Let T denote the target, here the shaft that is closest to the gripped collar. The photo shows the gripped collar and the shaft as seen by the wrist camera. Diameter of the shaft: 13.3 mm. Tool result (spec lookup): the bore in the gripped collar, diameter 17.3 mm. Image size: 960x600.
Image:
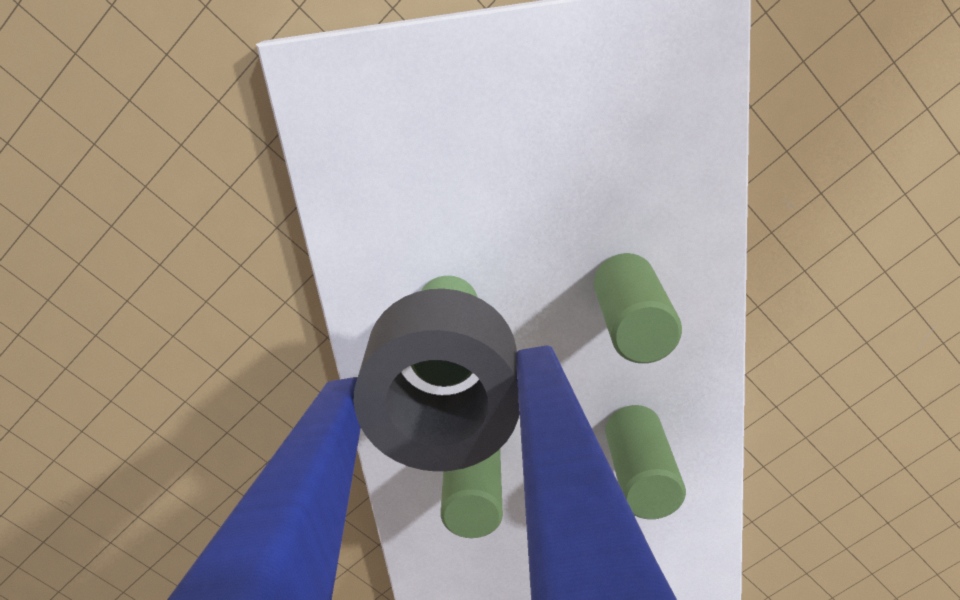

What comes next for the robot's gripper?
It's lined up and straight, so push it straight on.
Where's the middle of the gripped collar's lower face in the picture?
[442, 355]
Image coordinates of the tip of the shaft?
[443, 359]
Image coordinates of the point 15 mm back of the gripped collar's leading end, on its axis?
[437, 399]
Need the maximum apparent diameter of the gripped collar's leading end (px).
149 px
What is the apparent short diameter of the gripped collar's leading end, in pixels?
129 px
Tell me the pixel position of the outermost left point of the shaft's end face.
[412, 356]
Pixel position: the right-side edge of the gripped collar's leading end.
[516, 362]
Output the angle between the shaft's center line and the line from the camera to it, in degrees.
30°
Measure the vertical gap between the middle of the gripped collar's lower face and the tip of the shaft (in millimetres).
0.2 mm
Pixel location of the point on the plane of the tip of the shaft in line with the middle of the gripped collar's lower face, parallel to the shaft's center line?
[442, 355]
